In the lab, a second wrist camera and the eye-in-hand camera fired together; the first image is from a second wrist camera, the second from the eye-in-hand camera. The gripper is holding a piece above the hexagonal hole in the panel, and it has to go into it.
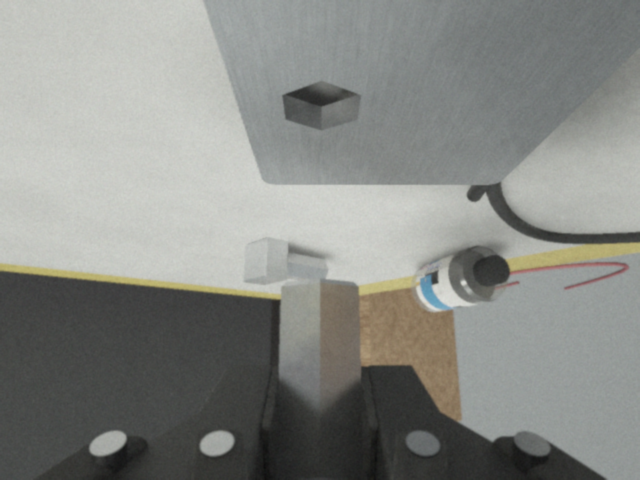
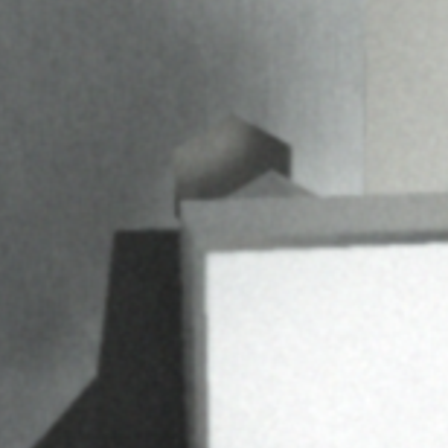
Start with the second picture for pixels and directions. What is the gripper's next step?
It's lined up and straight, so guide it straight in.
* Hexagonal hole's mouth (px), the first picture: (321, 108)
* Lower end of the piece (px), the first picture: (320, 284)
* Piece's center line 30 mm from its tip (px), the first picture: (319, 442)
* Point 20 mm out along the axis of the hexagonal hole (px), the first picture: (321, 186)
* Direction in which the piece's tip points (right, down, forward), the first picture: [0.00, -0.96, 0.27]
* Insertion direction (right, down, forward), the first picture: [0.00, -0.96, 0.27]
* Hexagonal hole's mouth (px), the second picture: (233, 182)
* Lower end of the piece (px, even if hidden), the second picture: (270, 243)
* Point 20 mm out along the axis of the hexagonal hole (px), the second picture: (247, 205)
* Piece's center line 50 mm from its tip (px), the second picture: (352, 377)
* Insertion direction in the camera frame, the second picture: [0.00, -0.23, 0.97]
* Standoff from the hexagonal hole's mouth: 42.1 mm
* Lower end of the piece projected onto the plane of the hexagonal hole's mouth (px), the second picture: (235, 185)
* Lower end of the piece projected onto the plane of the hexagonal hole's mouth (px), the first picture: (320, 106)
